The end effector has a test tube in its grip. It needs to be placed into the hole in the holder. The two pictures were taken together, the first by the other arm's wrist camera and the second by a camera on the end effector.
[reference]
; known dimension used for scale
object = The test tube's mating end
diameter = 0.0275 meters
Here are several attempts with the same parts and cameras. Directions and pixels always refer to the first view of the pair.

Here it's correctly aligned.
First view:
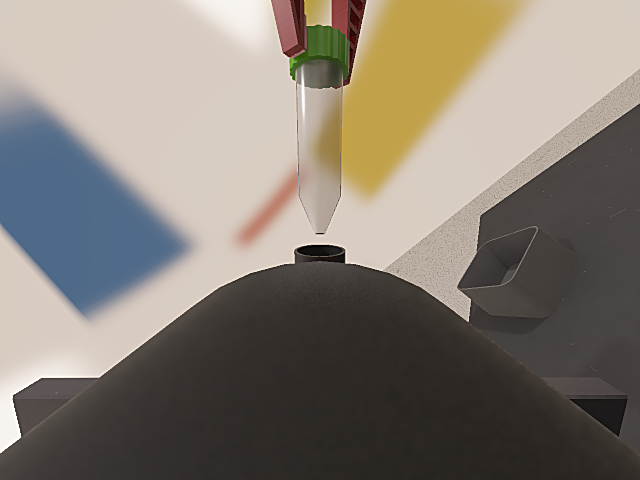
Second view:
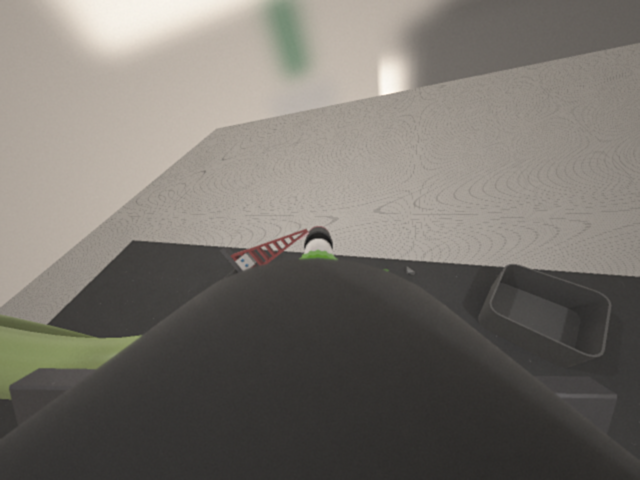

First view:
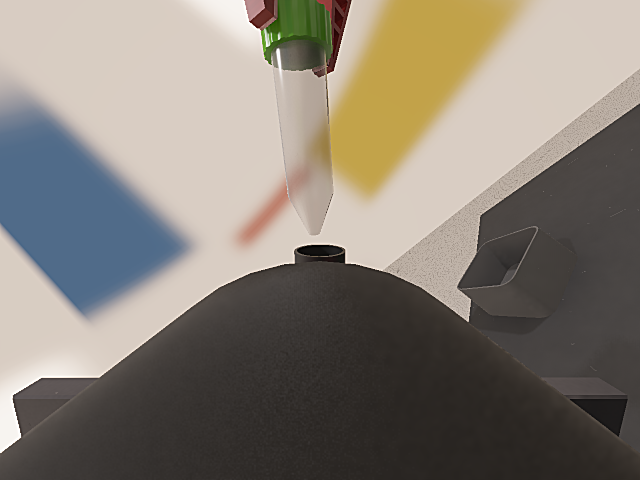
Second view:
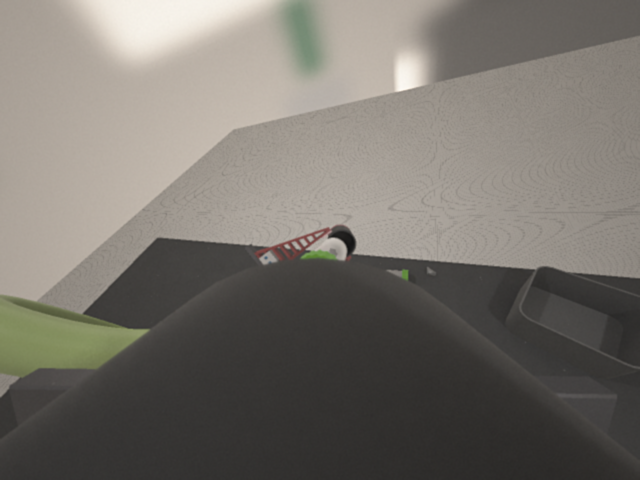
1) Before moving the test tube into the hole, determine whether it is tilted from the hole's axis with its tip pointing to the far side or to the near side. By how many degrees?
7 degrees to the far side
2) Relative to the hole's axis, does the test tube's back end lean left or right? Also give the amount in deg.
4 degrees left

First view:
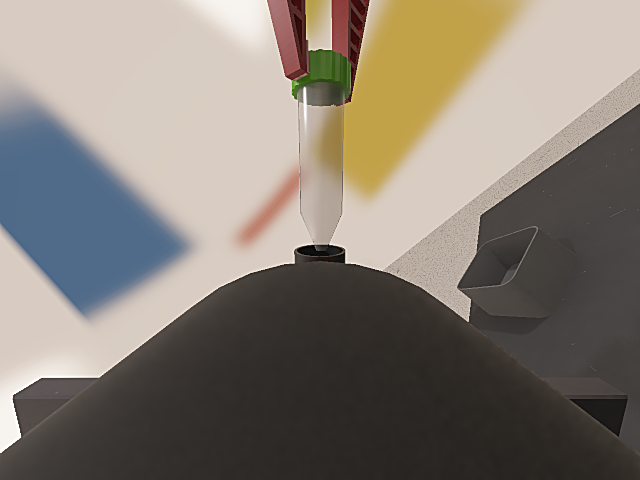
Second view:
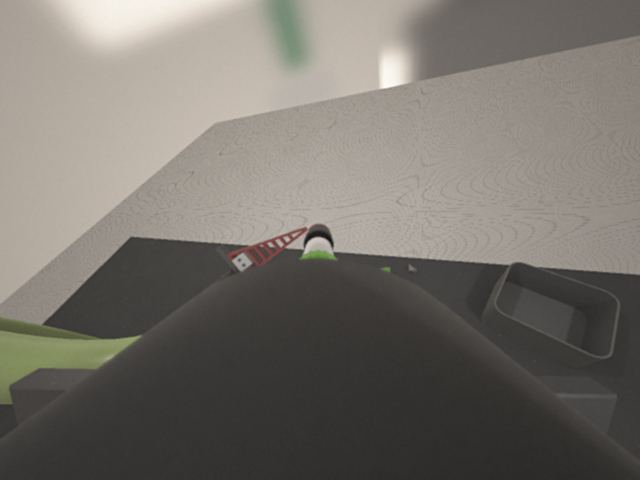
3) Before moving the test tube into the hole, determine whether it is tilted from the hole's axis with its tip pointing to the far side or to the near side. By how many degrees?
0 degrees
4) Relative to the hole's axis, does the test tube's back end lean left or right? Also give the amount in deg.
0 degrees

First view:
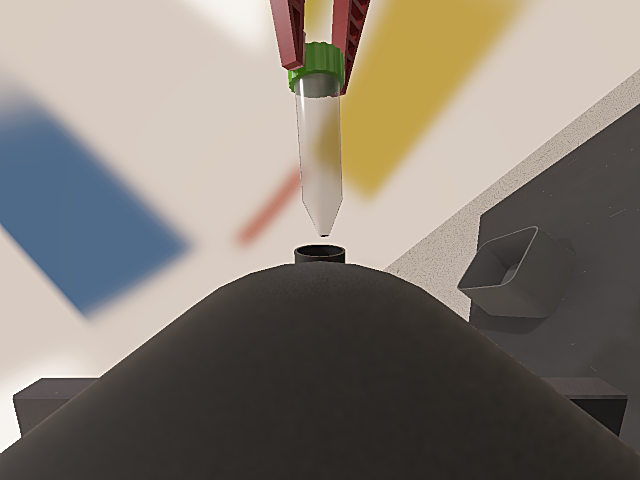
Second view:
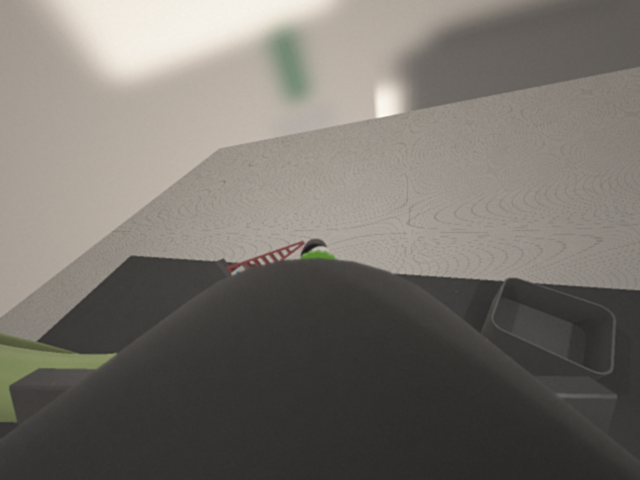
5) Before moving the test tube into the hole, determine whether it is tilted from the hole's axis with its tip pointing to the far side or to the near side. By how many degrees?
0 degrees
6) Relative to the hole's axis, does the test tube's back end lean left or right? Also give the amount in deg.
3 degrees left

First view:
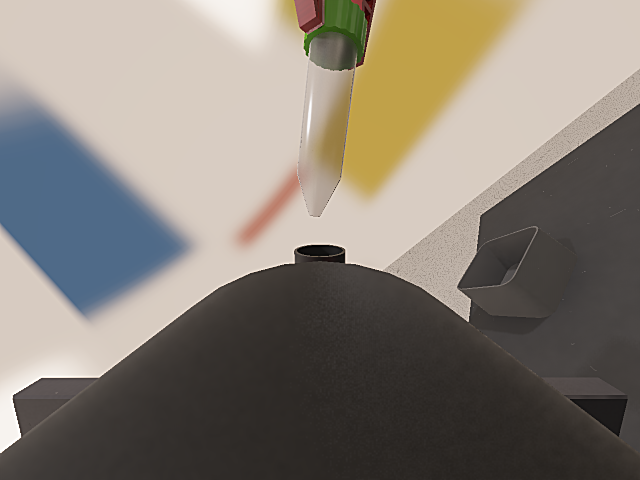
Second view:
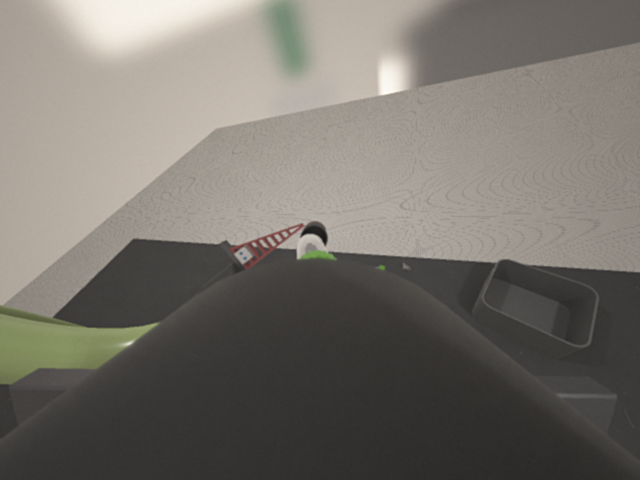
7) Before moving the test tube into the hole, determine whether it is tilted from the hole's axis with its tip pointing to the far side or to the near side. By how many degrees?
3 degrees to the near side
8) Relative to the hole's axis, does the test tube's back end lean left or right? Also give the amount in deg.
7 degrees right

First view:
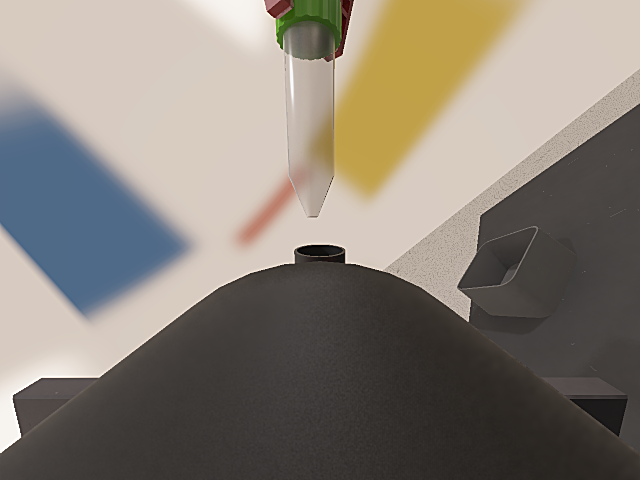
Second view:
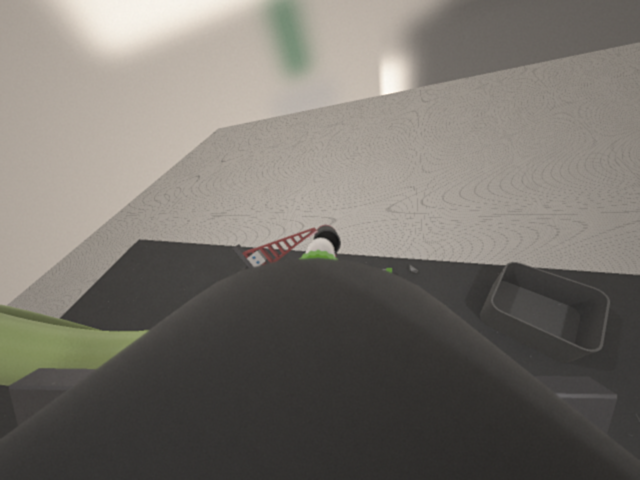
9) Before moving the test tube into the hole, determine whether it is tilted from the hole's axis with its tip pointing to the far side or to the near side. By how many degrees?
1 degree to the far side
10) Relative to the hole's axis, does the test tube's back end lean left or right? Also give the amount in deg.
0 degrees
